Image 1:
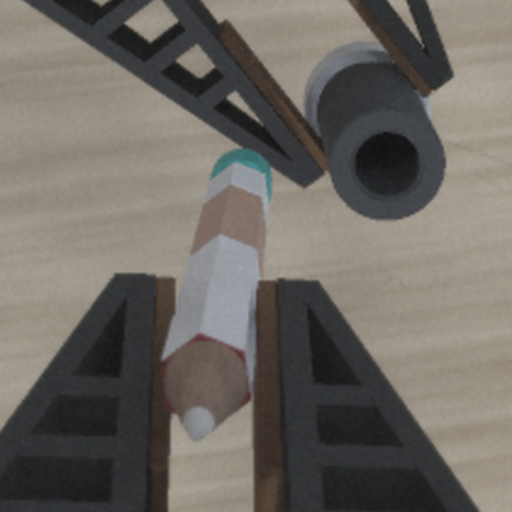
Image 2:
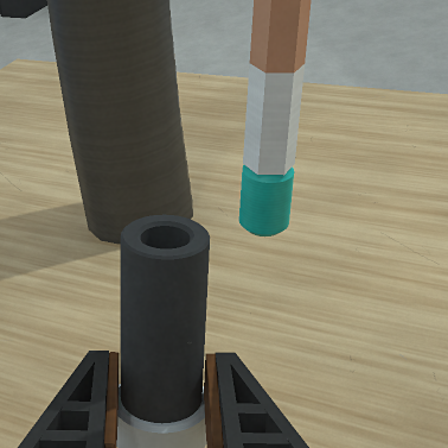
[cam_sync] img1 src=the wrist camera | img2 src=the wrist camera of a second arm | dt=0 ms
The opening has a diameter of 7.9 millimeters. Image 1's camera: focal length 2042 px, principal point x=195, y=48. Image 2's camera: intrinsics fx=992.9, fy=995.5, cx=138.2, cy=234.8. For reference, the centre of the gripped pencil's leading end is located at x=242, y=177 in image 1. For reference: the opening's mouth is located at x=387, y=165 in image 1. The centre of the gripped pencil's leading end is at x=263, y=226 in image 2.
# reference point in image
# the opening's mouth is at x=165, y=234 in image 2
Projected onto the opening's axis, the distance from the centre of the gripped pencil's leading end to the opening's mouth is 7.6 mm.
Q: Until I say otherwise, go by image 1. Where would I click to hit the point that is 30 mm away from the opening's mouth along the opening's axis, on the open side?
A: x=410, y=227
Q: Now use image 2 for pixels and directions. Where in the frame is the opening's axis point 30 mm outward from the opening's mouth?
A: x=169, y=51
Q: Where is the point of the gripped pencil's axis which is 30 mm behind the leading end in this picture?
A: x=280, y=29
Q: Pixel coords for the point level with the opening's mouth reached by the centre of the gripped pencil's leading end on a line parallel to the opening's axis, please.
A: x=259, y=272
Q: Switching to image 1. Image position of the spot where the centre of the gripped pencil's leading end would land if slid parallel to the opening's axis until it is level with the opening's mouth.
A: x=241, y=163
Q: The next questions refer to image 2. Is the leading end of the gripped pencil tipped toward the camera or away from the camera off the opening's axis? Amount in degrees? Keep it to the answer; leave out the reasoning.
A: Away, 4°
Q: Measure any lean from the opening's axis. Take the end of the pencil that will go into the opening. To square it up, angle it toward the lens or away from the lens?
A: Toward the lens
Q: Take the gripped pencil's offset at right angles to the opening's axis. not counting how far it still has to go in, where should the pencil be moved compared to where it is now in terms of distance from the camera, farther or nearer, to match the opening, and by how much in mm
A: farther, 9.9 mm
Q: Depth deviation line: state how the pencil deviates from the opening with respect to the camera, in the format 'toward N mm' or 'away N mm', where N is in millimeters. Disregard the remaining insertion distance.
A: toward 9.9 mm
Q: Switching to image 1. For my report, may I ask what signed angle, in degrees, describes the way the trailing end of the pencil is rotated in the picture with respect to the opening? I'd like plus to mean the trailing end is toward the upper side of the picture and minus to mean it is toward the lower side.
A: +4°
